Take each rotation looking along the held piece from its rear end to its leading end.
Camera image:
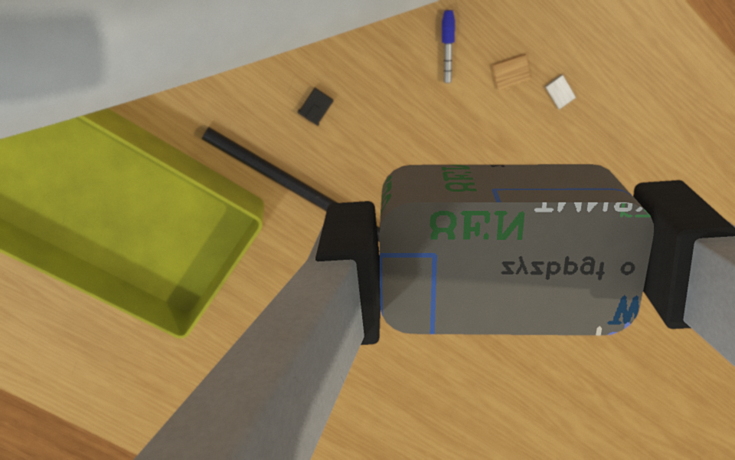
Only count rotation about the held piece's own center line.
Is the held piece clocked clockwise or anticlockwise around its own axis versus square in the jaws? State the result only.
clockwise
